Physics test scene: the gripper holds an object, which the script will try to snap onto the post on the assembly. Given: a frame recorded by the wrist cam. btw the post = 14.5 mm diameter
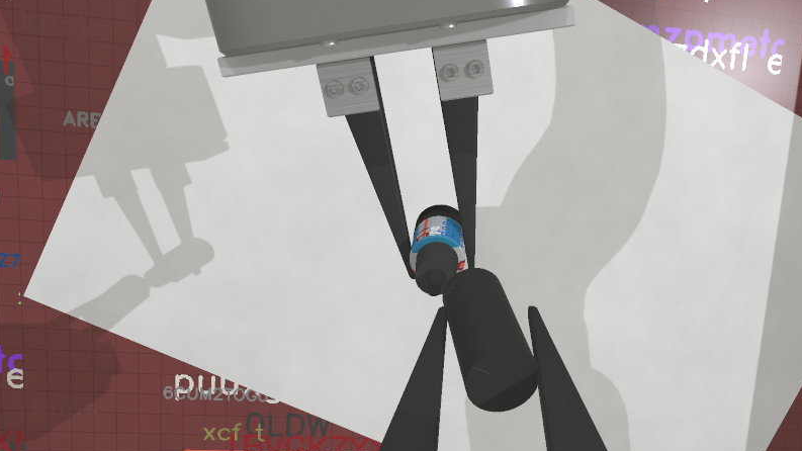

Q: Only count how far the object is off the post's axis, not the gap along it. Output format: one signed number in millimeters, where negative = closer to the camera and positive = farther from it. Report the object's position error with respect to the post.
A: -10.9
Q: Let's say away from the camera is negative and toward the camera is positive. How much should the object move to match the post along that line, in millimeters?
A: -10.9 mm
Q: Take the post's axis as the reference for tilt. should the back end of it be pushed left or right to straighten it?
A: left
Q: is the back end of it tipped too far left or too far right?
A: right
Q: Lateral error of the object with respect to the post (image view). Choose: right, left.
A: Right
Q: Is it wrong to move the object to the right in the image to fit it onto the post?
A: Yes
